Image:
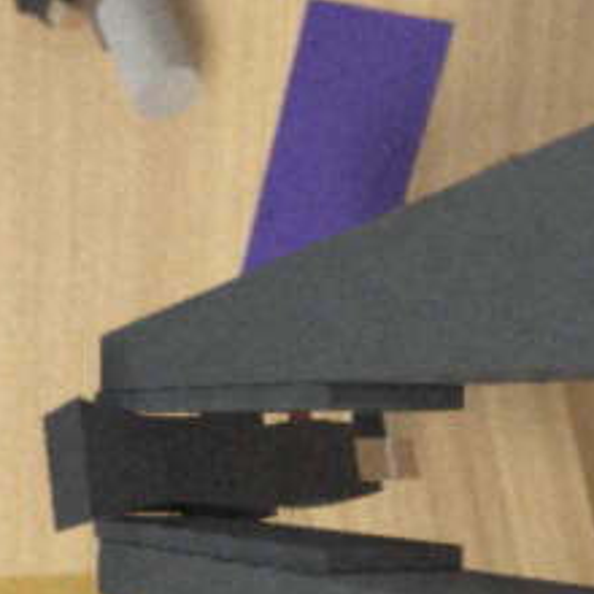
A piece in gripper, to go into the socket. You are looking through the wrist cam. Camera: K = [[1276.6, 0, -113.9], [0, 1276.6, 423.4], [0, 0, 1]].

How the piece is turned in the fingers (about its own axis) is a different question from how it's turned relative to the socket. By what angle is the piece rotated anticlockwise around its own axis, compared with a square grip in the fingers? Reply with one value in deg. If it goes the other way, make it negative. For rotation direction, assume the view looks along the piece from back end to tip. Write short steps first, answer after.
Across its tip, its midline runs from (399, 442) to (406, 483)
Square in the fingers, that would run from (402, 442) to (402, 484)
So it's rolled about 14° anticlockwise
Answer: 14

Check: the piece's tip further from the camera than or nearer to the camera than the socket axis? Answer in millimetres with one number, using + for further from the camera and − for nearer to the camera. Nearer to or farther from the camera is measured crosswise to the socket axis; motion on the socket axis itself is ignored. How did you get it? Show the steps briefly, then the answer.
Tip at (402, 463), socket at (369, 429)
Gap along the axis ≈ 0.2 mm
Pushed straight in, it lands at (403, 463)
Its miss has a component of 34.4 px nearer to the camera
Scale that way ≈ 6.3 px/mm
Offset = 34.4 / 6.3 = 5.5 mm
Answer: -5.5

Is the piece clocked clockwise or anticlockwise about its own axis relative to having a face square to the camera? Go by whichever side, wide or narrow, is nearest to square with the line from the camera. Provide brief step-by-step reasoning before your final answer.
Across its tip, its midline runs from (399, 442) to (406, 483)
Square to the camera, that would run from (402, 442) to (403, 484)
So it's rolled about 12° anticlockwise
Answer: anticlockwise

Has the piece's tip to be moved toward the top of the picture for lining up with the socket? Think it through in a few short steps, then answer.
Tip at (402, 463), socket at (369, 429)
Gap along the axis ≈ 0.2 mm
Pushed straight in, it lands at (403, 463)
Its miss has a component of 33.7 px toward the bottom of the picture
Scale that way ≈ 9.03 px/mm
Offset = 33.7 / 9.03 = 3.7 mm
Answer: yes
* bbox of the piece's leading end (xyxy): [384, 438, 420, 487]
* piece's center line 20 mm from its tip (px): (245, 464)
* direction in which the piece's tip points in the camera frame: [0.94, 0.00, 0.33]
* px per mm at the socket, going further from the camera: 6.1
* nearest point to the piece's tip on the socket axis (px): (367, 429)
